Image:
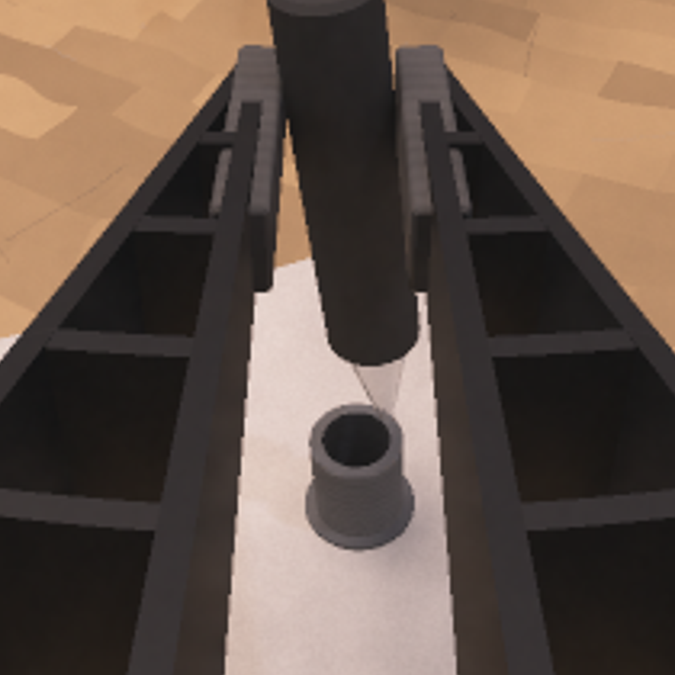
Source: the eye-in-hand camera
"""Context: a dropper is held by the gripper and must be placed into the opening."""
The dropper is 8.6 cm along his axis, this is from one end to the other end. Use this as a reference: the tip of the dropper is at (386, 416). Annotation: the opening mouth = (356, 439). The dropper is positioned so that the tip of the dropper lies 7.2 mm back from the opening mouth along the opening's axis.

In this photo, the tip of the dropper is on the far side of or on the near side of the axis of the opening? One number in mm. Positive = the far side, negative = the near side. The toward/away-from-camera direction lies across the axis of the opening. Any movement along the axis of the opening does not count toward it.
-0.1
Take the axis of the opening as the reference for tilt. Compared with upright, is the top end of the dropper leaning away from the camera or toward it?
away
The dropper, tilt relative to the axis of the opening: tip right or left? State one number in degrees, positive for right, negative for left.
4
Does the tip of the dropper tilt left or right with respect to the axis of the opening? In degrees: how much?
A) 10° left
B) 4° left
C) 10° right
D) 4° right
D
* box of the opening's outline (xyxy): [322, 412, 390, 467]
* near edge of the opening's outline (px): (356, 467)
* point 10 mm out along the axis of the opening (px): (354, 407)
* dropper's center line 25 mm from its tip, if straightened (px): (385, 326)
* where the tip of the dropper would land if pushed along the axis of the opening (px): (386, 438)
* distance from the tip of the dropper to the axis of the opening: 5.1 mm
